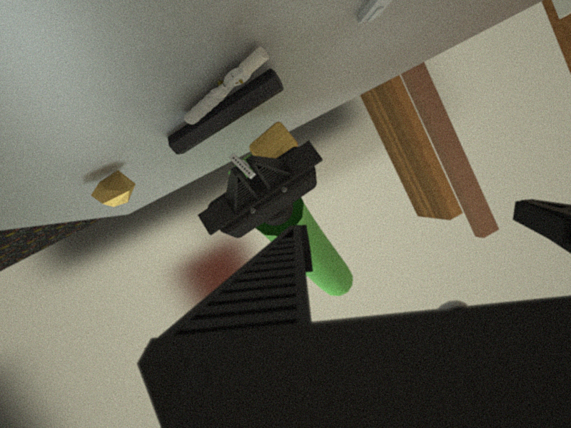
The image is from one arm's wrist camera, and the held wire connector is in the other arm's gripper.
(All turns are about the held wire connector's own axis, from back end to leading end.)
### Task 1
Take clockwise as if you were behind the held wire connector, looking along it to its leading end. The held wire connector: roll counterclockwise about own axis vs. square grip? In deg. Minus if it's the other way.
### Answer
-12
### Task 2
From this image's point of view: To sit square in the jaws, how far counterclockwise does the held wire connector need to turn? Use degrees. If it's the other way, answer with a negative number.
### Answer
-12
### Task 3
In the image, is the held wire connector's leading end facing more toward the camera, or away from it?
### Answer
Toward
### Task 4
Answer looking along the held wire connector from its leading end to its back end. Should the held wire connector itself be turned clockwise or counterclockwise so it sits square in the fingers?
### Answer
Clockwise
